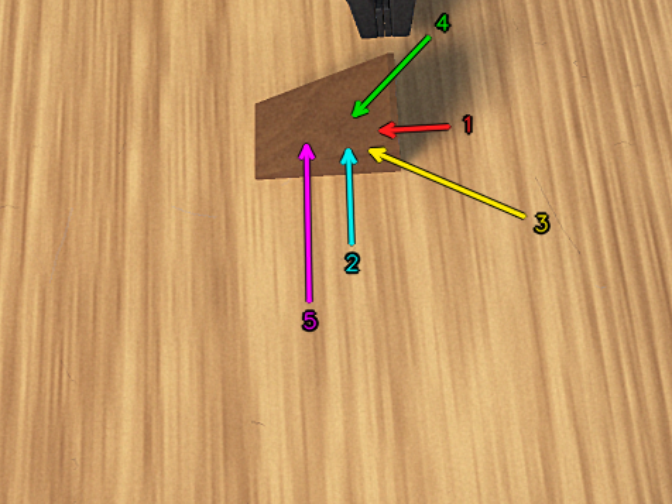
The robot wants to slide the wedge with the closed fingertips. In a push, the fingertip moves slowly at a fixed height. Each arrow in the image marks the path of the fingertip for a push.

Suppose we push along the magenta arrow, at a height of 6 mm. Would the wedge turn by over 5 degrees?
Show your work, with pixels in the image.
The push goes from (309, 300) to (306, 146).
In the image, it goes mostly up.
The center of mass is at (344, 125). Projected to the push's height, it's at (346, 132).
The push's line passes left of the center of mass.
Pushing up, left of the center of mass, turns it clockwise.
Answer: Yes
